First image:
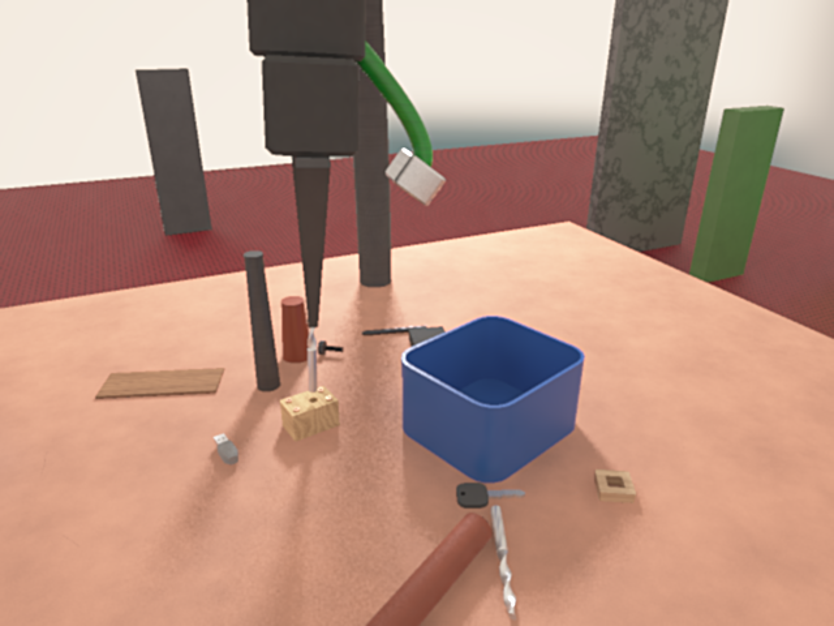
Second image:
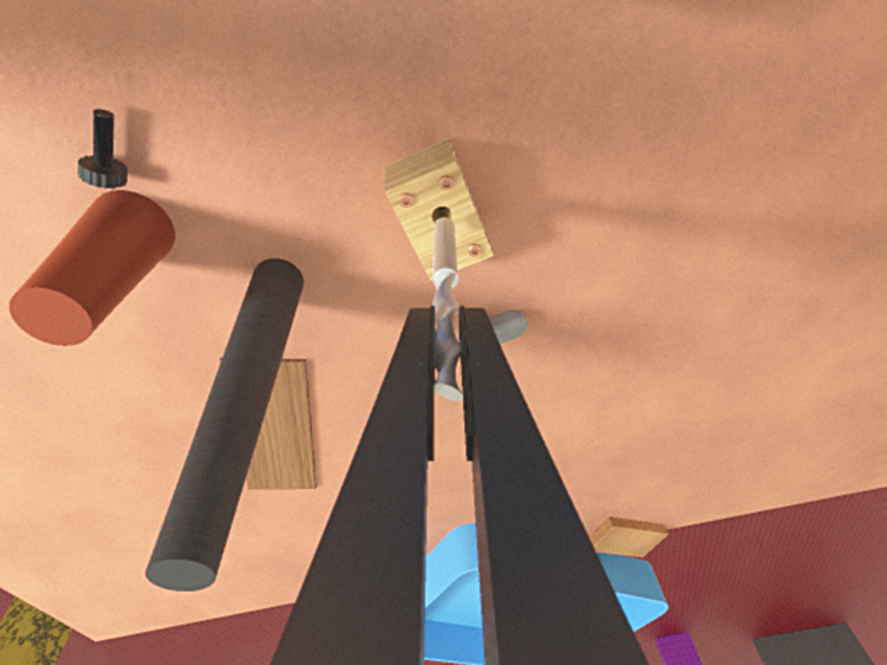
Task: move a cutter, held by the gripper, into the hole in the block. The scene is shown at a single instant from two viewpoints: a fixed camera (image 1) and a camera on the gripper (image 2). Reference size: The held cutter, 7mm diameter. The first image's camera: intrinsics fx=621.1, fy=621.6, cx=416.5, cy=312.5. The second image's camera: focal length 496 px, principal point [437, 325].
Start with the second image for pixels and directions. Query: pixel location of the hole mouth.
[442, 216]

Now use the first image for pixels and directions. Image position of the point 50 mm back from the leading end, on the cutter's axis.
[311, 332]

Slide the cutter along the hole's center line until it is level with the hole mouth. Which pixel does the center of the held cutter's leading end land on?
[313, 399]

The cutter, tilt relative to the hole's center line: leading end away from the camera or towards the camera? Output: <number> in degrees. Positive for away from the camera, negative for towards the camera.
-4

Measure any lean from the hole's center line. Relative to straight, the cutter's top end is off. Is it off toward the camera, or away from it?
away

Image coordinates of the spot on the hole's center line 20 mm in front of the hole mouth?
[311, 378]

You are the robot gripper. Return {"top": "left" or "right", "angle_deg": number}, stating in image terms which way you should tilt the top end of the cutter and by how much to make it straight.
{"top": "left", "angle_deg": 3}

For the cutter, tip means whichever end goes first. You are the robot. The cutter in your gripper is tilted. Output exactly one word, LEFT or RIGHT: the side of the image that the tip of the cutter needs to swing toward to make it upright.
RIGHT

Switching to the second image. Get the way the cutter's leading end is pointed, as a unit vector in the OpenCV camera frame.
[0.00, -0.57, 0.82]

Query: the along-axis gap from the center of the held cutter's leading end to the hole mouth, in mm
8.2 mm

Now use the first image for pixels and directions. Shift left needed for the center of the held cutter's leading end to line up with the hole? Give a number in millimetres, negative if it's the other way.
0.1

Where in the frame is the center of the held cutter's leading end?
[312, 391]

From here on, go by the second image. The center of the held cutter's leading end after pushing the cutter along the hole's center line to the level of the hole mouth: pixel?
[442, 215]

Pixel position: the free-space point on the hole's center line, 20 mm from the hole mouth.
[447, 243]

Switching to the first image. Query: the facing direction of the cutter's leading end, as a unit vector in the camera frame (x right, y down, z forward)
[-0.04, 0.93, 0.35]

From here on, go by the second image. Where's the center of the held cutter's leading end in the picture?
[444, 226]

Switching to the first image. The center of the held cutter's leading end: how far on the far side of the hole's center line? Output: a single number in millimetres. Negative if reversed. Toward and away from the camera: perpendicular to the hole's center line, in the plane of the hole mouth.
0.0

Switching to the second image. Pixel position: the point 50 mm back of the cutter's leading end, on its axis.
[446, 305]

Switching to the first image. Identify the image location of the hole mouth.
[313, 399]
